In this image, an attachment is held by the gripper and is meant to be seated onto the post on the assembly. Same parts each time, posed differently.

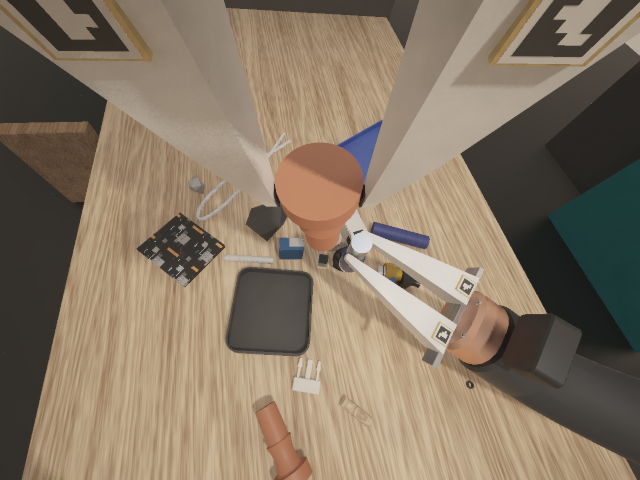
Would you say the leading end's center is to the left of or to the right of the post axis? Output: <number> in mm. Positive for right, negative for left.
-33.2
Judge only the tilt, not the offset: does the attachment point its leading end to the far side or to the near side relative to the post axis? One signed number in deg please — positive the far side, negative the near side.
-2
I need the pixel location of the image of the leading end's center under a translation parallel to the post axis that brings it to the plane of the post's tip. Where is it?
[322, 242]

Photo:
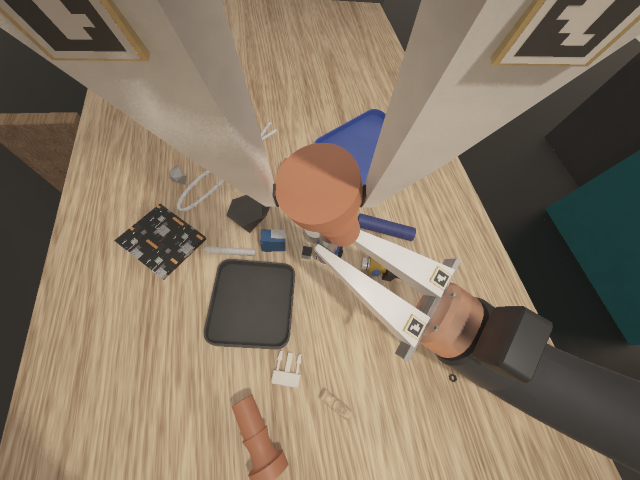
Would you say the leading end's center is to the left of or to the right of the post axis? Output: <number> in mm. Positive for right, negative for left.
9.5
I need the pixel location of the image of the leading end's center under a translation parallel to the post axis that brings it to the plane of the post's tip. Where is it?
[341, 234]

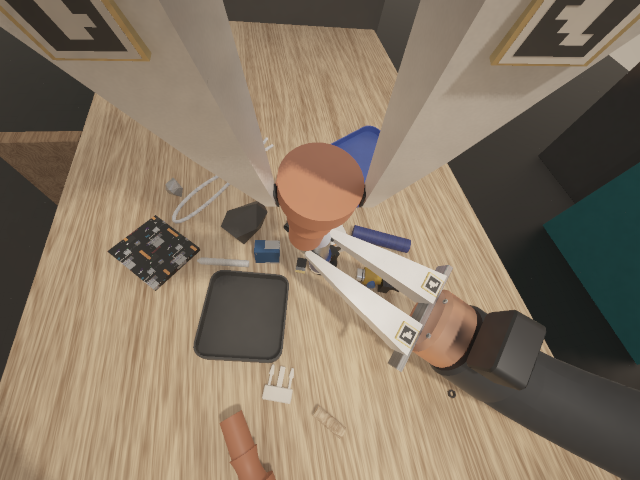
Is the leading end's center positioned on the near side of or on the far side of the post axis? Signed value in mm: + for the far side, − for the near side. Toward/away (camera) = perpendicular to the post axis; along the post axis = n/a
-1.2
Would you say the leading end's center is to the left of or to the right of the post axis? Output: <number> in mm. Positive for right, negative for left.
-11.4
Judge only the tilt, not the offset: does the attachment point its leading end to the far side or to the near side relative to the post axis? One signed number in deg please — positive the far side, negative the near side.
1
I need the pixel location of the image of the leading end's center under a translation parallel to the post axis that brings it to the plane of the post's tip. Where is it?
[306, 239]

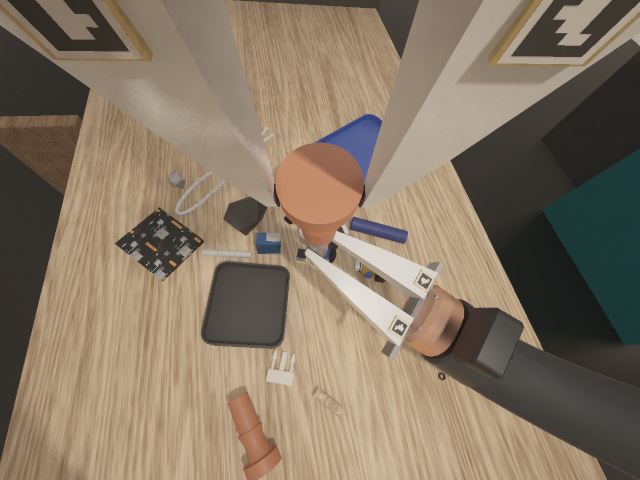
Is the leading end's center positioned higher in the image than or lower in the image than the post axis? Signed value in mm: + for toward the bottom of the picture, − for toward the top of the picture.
0.0
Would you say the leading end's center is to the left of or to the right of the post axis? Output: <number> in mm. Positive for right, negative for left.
0.0
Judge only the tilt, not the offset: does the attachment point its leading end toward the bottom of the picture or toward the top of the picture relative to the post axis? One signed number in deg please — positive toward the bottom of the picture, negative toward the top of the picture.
0
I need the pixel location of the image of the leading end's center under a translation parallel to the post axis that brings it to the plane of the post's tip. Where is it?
[318, 238]
